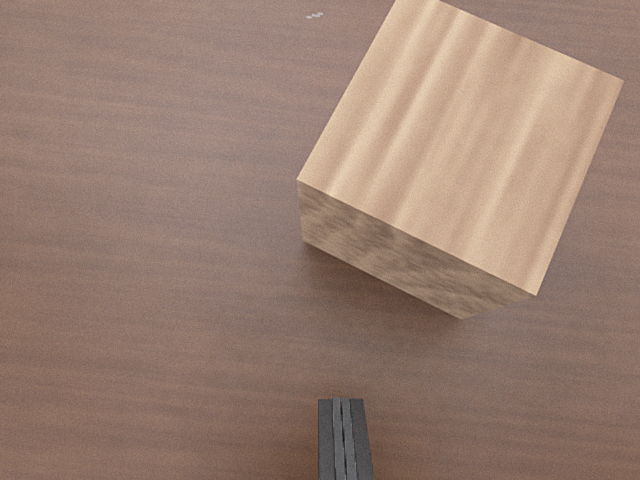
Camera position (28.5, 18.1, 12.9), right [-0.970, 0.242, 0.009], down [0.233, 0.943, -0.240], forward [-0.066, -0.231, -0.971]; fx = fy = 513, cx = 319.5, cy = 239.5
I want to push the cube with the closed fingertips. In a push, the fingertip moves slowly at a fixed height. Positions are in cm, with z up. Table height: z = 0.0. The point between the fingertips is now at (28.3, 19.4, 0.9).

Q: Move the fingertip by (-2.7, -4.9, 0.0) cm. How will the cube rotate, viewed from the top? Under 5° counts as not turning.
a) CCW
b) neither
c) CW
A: c
